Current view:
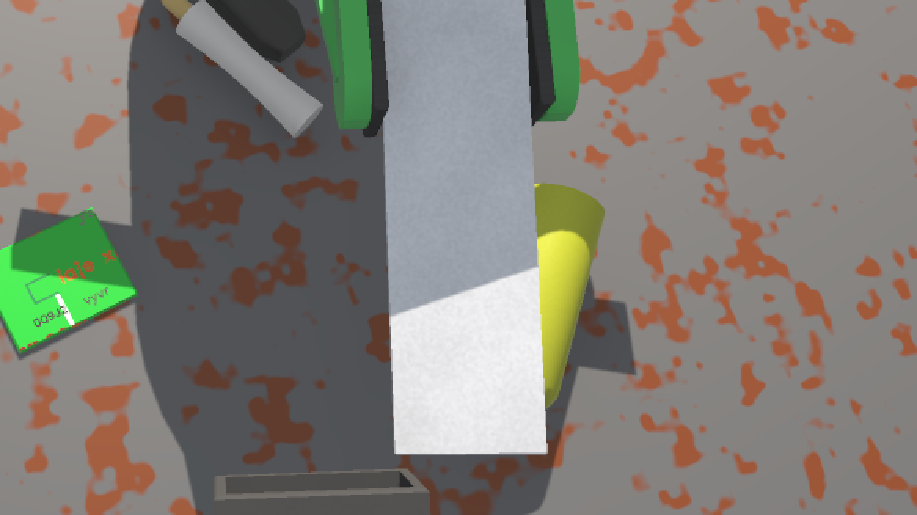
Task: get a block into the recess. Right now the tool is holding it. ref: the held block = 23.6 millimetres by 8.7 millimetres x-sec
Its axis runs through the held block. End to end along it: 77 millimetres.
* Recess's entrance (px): [316, 481]
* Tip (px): [467, 451]
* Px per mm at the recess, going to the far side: 1.4
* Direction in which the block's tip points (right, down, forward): [0.02, 1.00, -0.10]
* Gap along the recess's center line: 1.3 mm
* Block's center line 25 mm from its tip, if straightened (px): [460, 297]
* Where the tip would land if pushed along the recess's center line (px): [468, 459]
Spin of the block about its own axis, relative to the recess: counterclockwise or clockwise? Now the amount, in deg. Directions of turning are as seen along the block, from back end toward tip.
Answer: 8.0° clockwise
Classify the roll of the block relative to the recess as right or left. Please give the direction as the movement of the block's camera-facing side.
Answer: Left
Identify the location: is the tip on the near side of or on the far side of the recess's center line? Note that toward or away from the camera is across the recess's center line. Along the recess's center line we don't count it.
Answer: Far side
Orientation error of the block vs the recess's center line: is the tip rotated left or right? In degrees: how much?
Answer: 0.4° left
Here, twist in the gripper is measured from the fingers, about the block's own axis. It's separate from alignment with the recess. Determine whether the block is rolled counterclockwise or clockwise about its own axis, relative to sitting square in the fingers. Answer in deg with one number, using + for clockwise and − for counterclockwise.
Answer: 8.0
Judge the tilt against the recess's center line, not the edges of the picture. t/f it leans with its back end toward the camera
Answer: false
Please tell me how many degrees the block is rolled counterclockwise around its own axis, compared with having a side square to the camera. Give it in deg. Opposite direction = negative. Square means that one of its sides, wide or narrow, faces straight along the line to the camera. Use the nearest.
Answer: 5.0
